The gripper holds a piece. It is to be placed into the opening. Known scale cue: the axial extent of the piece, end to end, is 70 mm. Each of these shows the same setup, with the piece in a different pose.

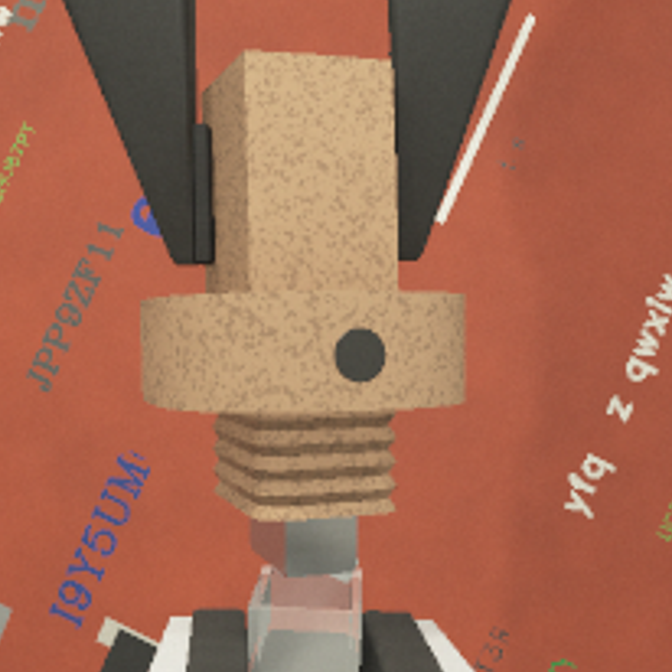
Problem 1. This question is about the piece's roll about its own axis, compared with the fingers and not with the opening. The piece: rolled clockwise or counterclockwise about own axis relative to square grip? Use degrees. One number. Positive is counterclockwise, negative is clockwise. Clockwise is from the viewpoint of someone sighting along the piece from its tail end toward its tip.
23

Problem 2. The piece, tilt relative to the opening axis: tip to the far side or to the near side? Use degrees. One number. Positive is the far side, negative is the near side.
0

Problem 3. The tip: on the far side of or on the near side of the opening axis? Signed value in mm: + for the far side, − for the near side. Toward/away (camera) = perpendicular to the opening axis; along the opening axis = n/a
-2

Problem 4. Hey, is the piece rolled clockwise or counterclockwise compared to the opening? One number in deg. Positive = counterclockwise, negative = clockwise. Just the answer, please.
21

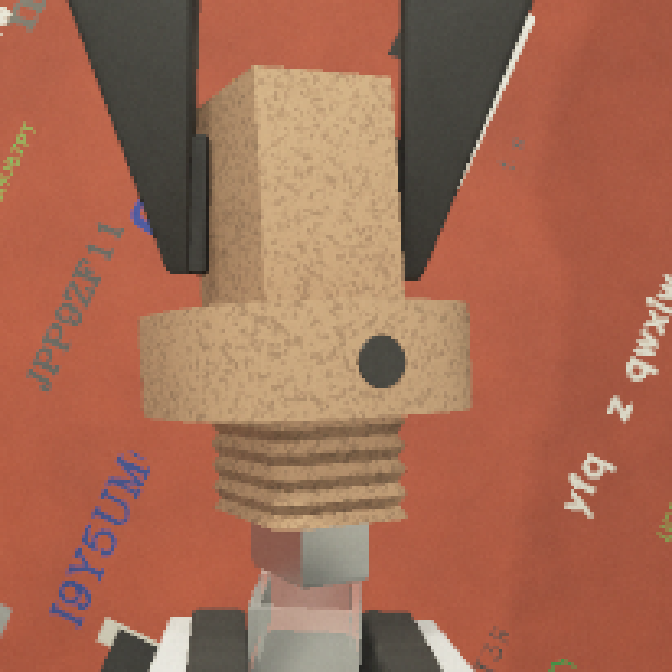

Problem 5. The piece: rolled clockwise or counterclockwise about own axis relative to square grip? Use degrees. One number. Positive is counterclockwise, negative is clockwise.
27

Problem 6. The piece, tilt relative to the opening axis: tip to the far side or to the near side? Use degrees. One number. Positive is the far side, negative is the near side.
-2

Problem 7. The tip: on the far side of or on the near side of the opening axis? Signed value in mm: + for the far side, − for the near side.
-2

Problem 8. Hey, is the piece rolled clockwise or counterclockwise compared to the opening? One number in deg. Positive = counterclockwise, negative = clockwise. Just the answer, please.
27

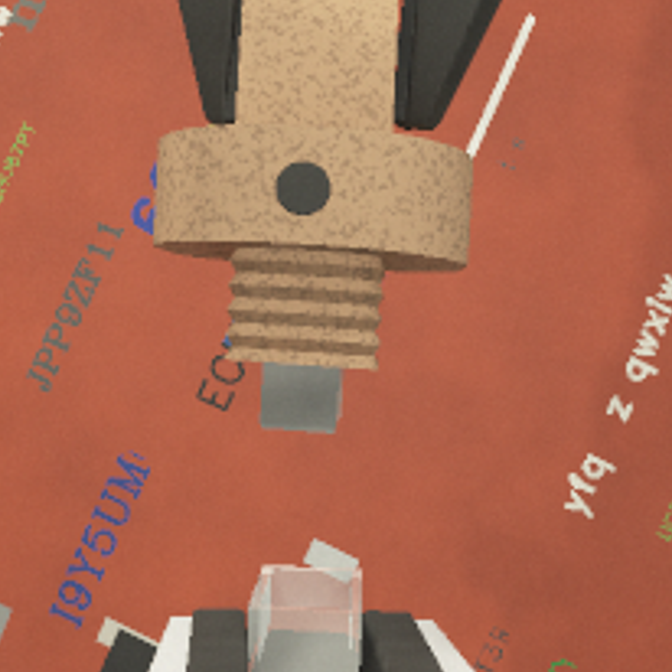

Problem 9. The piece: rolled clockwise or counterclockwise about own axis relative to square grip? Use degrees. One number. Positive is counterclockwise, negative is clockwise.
24

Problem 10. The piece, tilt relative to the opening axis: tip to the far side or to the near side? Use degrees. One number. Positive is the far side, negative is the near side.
0

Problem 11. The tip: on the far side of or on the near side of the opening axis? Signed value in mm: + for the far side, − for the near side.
-2

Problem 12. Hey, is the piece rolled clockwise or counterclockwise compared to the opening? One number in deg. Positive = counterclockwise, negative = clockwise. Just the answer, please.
-2

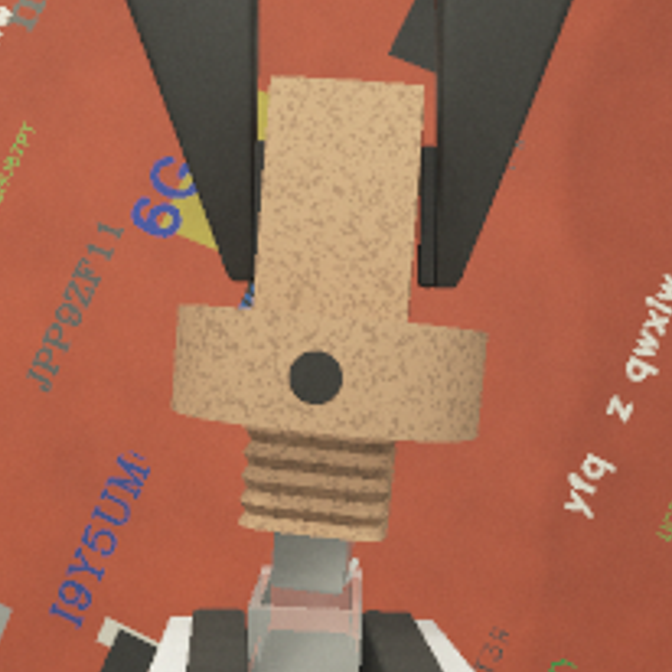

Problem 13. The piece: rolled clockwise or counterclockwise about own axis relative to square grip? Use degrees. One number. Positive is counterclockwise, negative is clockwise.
-4

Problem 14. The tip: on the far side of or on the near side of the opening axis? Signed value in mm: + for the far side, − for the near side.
0

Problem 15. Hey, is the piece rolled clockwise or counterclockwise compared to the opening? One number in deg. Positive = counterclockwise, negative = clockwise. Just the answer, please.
-4

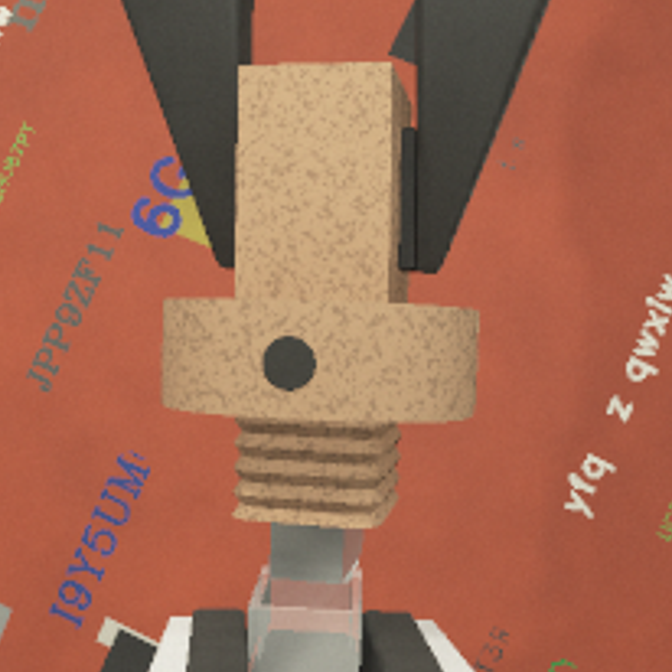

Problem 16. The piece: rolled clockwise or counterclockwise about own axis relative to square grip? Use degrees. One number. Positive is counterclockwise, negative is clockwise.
0

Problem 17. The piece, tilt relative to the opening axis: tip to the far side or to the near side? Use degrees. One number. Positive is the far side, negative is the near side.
0

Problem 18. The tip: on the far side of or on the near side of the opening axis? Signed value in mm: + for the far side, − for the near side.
-1

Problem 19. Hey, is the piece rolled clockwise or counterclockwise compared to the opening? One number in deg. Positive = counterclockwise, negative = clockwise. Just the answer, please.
-9

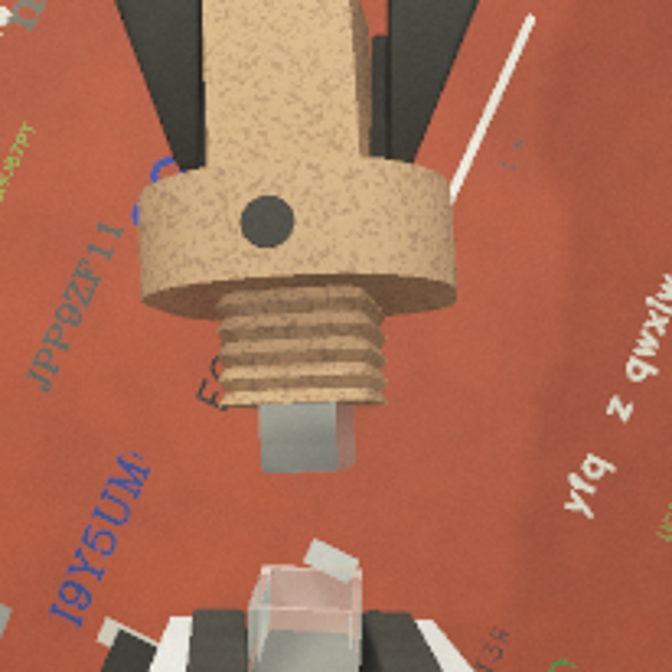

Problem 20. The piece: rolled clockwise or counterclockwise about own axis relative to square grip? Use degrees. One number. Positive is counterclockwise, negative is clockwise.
-8

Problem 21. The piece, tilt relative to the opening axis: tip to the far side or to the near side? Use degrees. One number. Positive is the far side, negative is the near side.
-6

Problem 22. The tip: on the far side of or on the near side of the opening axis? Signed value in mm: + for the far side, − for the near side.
-4

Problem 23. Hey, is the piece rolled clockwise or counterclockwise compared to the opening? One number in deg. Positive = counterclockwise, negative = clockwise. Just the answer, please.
-8

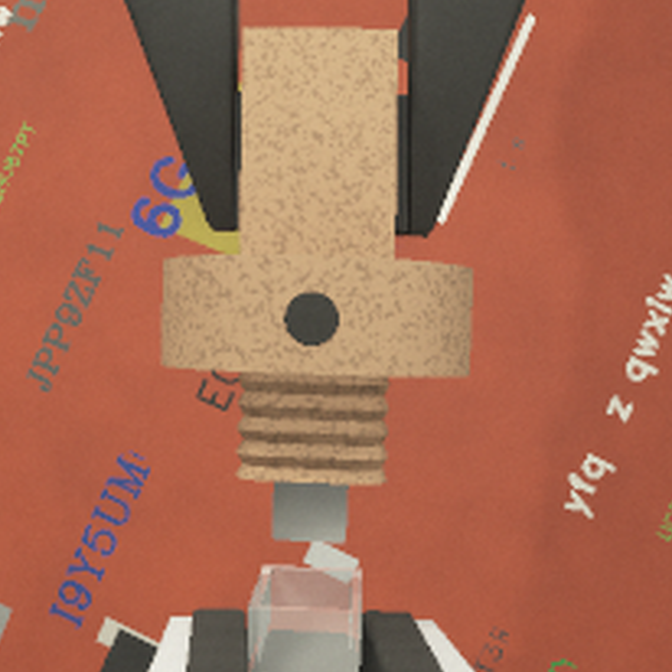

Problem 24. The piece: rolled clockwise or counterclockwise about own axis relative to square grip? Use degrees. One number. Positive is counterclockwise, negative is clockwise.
0

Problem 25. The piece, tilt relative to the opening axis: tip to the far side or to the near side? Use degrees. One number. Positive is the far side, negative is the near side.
0

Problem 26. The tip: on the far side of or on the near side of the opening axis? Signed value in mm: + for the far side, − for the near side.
0

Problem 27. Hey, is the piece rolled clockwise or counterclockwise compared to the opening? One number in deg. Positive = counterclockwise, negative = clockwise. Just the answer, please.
0

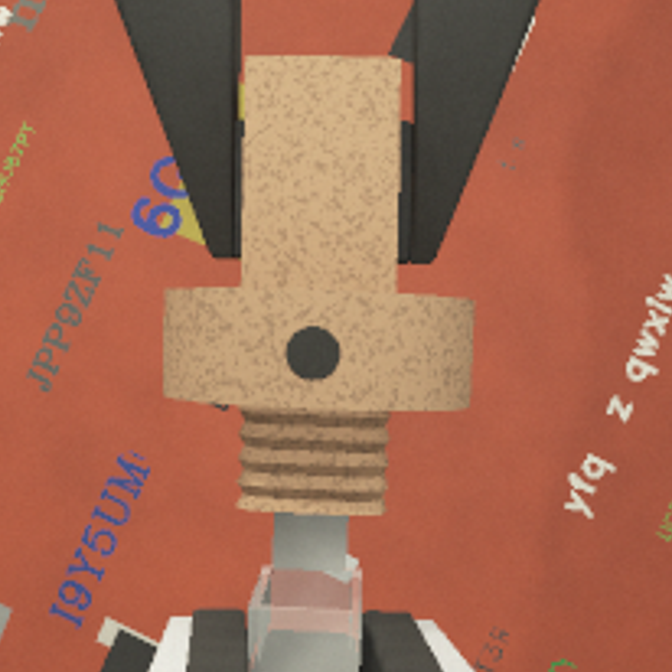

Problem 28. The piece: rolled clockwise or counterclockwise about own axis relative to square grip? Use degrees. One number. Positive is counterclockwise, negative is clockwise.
2

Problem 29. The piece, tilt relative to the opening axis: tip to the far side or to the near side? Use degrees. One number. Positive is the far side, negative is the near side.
0

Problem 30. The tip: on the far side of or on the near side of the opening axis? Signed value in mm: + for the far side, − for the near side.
0

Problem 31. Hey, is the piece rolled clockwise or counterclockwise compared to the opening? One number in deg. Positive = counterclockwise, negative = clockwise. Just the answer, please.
0
